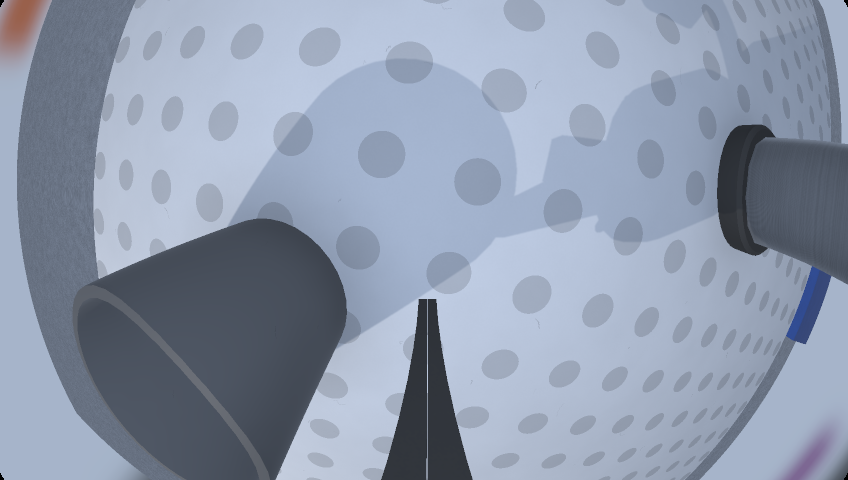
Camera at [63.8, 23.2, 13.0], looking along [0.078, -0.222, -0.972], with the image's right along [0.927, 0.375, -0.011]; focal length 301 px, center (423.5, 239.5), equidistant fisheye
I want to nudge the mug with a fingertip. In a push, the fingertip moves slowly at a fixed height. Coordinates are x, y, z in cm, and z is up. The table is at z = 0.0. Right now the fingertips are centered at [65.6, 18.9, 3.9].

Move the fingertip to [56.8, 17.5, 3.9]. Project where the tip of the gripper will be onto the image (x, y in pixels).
[205, 250]

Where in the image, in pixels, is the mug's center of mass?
[224, 339]

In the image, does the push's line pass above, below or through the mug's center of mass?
Above it

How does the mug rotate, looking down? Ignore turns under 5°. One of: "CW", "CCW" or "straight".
CCW

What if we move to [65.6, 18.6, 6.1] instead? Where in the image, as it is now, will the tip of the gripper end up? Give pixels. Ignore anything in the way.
[422, 357]

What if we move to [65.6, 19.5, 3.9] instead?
[434, 295]

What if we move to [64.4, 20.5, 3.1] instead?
[414, 250]

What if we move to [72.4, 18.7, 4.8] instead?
[587, 376]

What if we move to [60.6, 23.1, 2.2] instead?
[344, 141]
